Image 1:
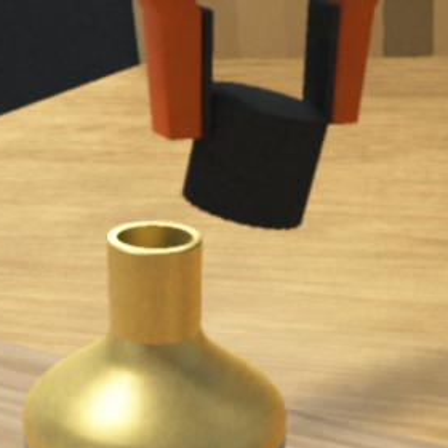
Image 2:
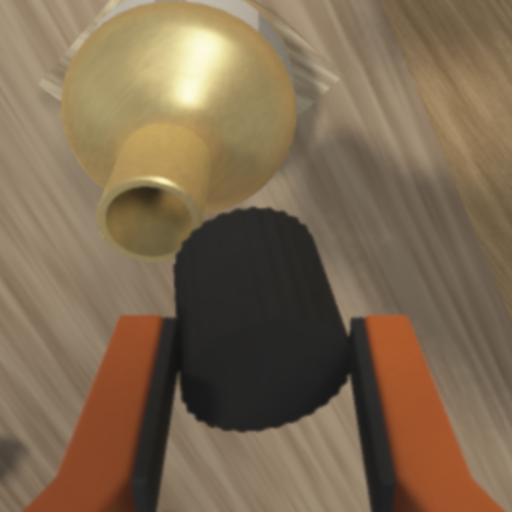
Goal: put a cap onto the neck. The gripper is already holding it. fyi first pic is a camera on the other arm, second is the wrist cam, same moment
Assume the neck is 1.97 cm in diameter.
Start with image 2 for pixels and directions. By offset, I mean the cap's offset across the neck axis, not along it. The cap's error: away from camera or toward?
Away from the camera.
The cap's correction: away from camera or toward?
Toward the camera.
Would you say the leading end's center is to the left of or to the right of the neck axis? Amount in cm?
right, 1.9 cm
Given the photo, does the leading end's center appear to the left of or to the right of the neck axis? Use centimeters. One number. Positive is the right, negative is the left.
1.9
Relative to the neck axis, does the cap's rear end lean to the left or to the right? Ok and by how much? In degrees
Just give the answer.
right, 11°
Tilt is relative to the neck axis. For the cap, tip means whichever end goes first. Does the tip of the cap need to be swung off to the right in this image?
Yes.
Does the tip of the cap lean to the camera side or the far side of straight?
It leans to the camera side, by 3°.
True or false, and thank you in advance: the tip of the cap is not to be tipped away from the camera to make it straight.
False
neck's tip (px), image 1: (154, 236)
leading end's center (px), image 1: (242, 207)
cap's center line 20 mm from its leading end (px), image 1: (265, 111)
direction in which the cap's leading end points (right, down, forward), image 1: [-0.24, 0.85, 0.47]
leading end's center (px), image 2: (245, 262)
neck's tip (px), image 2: (149, 222)
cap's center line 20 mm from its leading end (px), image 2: (266, 365)
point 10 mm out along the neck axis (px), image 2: (137, 261)
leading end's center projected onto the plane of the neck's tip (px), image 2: (246, 241)
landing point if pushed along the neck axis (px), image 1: (241, 232)
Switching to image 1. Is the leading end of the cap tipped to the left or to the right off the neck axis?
left
